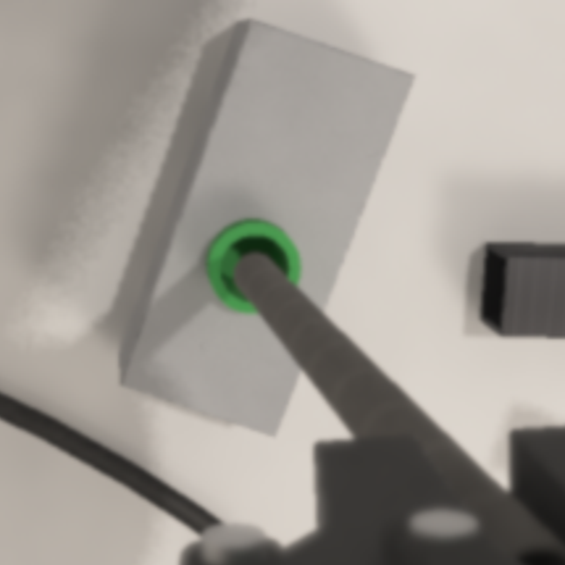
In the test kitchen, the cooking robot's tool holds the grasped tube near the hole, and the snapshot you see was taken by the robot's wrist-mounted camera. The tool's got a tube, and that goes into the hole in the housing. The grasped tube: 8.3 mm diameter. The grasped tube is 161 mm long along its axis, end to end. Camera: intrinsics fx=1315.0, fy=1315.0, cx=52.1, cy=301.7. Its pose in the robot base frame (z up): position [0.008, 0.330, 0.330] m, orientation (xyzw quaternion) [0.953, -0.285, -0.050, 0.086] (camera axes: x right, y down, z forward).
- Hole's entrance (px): [254, 269]
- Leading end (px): [254, 274]
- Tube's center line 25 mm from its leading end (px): [273, 295]
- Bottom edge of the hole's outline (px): [253, 303]
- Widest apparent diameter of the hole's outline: 70 px
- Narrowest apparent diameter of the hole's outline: 68 px
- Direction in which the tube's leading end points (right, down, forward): [0.01, -0.18, 0.98]
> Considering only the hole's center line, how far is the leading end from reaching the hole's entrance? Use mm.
Unclear when looking along the axis: about 15 to 45 mm. A side view would help.
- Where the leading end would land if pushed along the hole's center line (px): [244, 258]
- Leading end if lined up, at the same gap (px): [265, 285]
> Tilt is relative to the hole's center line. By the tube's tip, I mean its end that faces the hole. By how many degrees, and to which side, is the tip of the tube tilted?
2° to the left
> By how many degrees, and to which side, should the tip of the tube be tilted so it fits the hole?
2° to the right
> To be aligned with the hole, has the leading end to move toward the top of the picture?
No
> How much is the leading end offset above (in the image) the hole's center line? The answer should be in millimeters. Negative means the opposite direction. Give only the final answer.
2.3
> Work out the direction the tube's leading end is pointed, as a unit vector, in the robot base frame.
[-0.04, 0.01, -1.00]
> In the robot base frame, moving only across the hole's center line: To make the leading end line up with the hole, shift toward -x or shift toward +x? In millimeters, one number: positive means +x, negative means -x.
0.6
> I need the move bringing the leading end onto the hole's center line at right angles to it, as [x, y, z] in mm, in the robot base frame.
[0.6, -3.2, 0.0]
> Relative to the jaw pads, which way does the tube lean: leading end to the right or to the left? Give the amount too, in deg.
2° left
